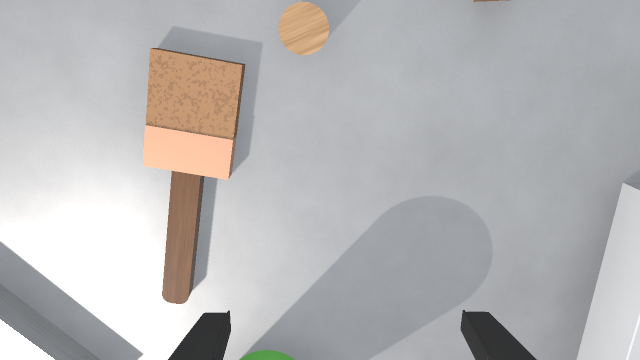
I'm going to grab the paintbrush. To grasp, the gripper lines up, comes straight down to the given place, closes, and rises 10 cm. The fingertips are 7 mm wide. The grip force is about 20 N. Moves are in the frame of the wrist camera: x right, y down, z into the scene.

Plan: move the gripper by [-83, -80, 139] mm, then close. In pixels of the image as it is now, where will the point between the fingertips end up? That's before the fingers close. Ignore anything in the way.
[200, 119]

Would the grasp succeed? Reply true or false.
true

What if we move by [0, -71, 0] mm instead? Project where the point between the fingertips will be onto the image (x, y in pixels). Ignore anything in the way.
[346, 87]

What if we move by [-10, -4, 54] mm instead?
[314, 269]

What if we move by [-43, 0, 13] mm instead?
[213, 307]

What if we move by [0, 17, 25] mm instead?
[342, 344]
